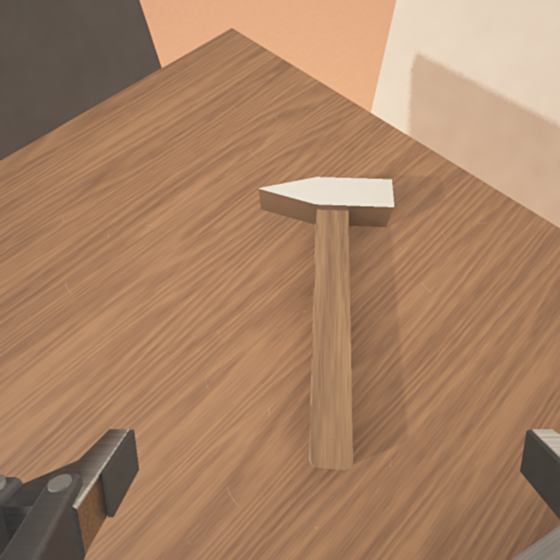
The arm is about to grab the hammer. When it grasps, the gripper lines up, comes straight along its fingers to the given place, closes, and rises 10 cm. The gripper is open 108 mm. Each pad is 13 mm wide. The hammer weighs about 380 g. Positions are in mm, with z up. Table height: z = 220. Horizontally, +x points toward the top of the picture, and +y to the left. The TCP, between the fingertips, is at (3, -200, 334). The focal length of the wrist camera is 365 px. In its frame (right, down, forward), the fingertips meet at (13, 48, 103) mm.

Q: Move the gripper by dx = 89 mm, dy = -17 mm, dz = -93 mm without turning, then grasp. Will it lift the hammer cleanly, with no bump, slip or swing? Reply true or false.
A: false
